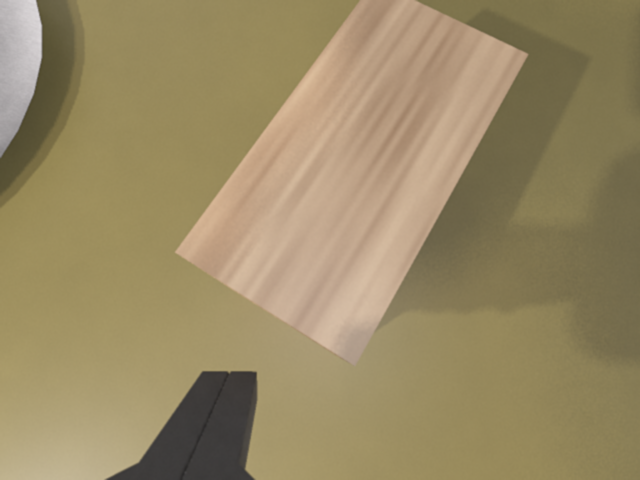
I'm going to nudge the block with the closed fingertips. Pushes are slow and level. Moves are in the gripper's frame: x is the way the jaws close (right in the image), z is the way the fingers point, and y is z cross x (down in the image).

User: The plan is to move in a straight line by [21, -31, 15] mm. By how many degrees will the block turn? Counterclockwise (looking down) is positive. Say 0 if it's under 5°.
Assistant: 0
